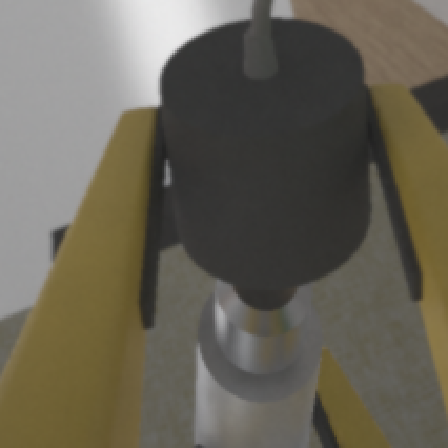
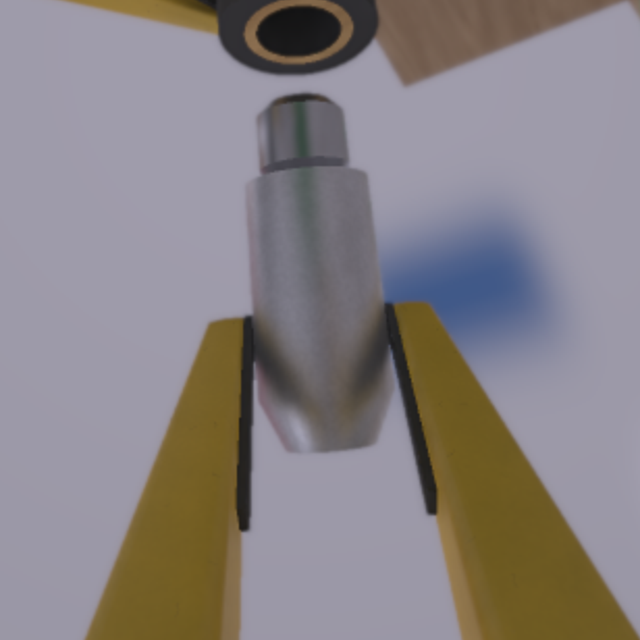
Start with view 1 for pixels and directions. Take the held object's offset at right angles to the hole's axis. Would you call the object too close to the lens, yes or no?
No
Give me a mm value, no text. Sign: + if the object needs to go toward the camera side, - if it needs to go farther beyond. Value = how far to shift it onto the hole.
1.3
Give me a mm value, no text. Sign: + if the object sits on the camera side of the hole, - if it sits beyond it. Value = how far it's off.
-1.3
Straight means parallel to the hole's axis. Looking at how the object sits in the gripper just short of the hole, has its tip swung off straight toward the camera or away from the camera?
Its tip has swung 11° toward the camera.
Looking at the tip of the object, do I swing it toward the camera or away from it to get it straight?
Away
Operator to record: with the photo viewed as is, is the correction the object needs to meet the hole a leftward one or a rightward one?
Rightward
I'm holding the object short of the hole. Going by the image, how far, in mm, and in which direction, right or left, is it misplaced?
2.3 mm, left
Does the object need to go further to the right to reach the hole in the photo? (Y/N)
Y
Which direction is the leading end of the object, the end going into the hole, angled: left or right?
right
